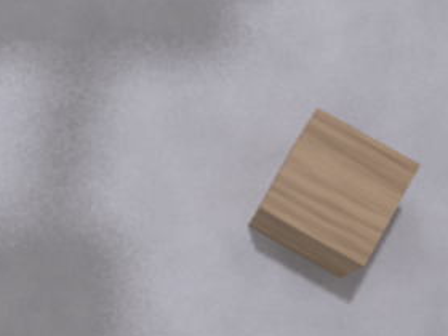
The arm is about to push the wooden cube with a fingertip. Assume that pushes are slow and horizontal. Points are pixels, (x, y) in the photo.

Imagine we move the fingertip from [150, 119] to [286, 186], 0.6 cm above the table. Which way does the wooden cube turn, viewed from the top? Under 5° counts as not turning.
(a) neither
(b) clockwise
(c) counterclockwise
a
